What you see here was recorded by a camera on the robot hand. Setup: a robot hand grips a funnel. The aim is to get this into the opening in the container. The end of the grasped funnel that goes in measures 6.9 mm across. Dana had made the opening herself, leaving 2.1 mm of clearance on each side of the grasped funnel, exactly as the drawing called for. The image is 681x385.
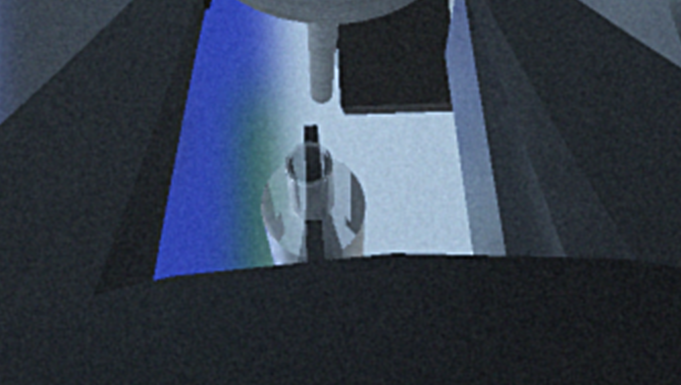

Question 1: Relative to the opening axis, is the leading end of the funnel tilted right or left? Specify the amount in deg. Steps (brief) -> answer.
Leading end at (321, 93)
30 mm back along its center line: (322, 25)
If it were straight, that would be at (317, 25)
The difference has a component of 5.5 px right
At about 4.65 px/mm, that's 5.5 / 4.65 = 1.2 mm
Its back end leans asin(1.2 / 30) = 2° that way, so its leading end points left
Answer: 2° left
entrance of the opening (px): (308, 163)
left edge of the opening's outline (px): (289, 165)
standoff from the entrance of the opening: 38.1 mm
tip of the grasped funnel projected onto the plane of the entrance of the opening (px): (325, 158)
